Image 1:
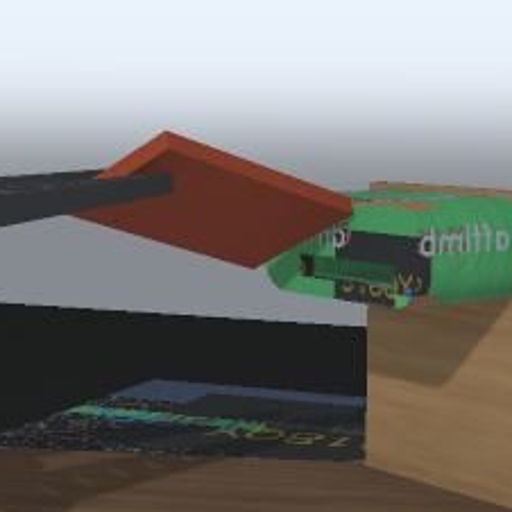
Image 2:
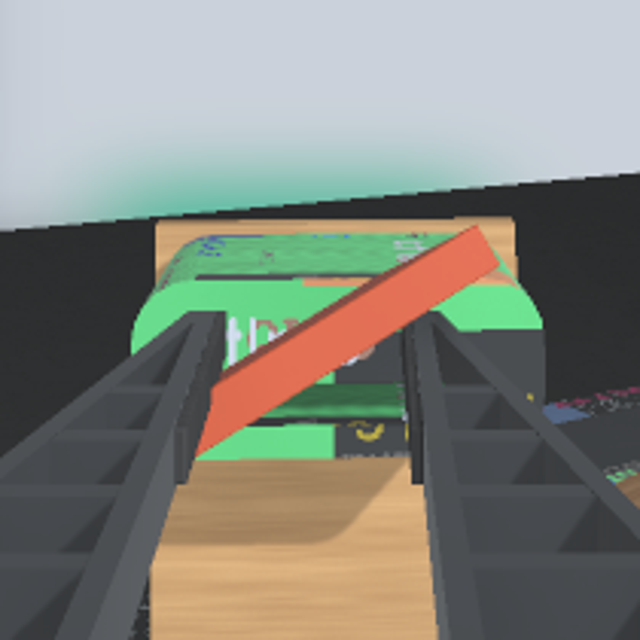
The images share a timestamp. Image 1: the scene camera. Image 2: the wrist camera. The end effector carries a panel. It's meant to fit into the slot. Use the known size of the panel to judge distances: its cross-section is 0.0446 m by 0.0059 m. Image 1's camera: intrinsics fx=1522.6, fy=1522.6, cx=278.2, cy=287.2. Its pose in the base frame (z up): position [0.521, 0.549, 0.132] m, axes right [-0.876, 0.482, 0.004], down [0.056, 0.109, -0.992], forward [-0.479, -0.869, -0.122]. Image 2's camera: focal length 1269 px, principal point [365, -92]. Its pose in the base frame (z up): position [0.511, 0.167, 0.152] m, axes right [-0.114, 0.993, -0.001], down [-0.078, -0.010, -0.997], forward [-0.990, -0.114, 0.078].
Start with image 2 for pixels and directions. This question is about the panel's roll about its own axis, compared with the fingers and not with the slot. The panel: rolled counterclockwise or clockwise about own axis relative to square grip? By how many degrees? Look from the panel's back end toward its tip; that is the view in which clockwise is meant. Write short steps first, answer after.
Across its tip, its midline runs from [272, 339] to [288, 369]
Square in the fingers, that would run from [281, 337] to [280, 371]
So it's rolled about 31° counterclockwise
=> Counterclockwise, 31°
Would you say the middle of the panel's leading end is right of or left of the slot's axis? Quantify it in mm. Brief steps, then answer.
Tip at [280, 354], slot at [364, 404]
Gap along the axis ≈ 6.0 mm
Pushed straight in, it lands at [281, 345]
Its miss has a component of 82.9 px left
Scale that way ≈ 5.41 px/mm
Offset = 82.9 / 5.41 = 15.3 mm
=> Left, 15.3 mm
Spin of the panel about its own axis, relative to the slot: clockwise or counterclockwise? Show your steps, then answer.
Across its tip, its midline runs from [272, 339] to [288, 369]
Matched to the slot, that would run from [280, 337] to [280, 371]
So it's rolled about 29° counterclockwise
=> Counterclockwise
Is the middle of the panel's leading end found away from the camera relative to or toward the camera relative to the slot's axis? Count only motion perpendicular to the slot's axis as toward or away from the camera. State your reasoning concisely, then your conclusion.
Image 2: tip at [280, 354], slot at [364, 404]
Image 1: tip at [301, 234], slot at [345, 271]
Let g be the gap along the axis, d the offset away from image 2's camera, and s the offset to the right in image 2
s ≈ -15.3 mm
In image 2 it looks -10.1 mm out along the axis: 0.29 g + 0.95 d + 0.1 s = -10.1
In image 1 it looks 13.3 mm out along the axis: 0.77 g + 0.09 d - 0.63 s = 13.3
Solving: g = 6.0 mm, d = -10.9 mm
=> Toward
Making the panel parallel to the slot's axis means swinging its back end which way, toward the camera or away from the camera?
Away
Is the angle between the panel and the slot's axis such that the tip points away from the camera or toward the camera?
Away
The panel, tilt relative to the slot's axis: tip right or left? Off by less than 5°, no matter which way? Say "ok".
Left
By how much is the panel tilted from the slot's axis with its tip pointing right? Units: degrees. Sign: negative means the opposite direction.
-7
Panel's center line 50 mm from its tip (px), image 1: [188, 197]
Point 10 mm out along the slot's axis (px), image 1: [321, 273]
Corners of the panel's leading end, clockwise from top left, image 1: [251, 253], [351, 197], [354, 214], [253, 269]
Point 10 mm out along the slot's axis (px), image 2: [366, 422]
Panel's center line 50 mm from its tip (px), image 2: [312, 345]
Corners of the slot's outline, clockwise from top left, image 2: [239, 385], [489, 382], [489, 423], [239, 427]
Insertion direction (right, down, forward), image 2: [-0.03, 0.08, 1.00]
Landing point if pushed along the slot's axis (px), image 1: [315, 233]
